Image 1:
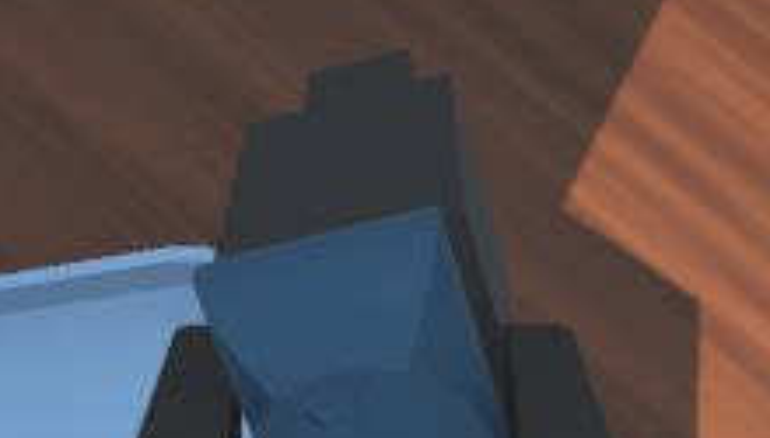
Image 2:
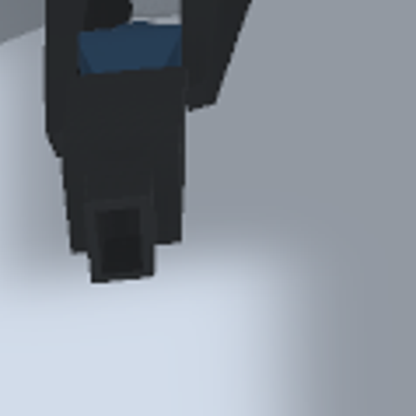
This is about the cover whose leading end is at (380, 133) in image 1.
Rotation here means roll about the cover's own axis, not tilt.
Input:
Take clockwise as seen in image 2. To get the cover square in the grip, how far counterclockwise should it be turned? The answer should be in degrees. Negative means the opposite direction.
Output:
16

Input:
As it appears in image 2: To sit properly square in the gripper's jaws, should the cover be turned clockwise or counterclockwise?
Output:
counterclockwise

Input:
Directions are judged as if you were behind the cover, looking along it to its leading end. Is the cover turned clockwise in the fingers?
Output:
no

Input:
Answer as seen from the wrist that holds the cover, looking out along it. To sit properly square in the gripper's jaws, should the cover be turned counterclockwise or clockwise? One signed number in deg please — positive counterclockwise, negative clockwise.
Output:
-16
